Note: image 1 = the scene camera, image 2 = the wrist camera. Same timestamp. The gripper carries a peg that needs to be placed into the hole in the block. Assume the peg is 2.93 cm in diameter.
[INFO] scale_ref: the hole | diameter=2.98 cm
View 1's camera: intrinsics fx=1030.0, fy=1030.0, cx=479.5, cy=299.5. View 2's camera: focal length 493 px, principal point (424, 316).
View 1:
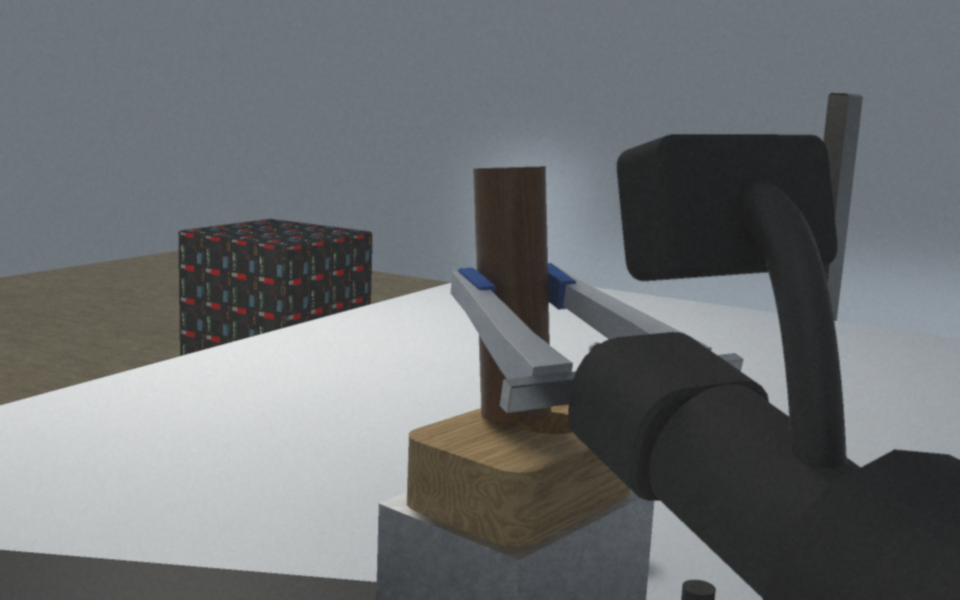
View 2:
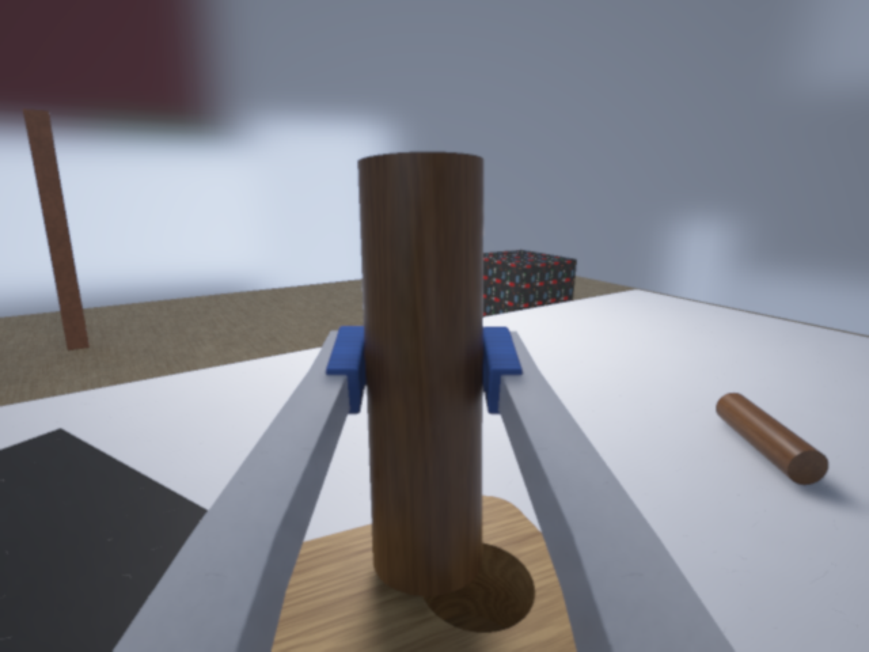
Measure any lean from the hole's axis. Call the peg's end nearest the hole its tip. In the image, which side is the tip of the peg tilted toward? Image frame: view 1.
Right
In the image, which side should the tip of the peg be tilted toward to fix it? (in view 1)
Left
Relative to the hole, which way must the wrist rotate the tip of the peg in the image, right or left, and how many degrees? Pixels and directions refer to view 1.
Left, 5 degrees
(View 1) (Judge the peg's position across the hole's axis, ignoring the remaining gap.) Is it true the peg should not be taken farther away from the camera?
No
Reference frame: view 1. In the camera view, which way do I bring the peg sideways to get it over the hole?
To the right
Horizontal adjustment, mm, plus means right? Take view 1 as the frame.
14 mm
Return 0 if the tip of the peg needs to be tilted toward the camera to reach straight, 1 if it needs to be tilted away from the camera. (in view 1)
1
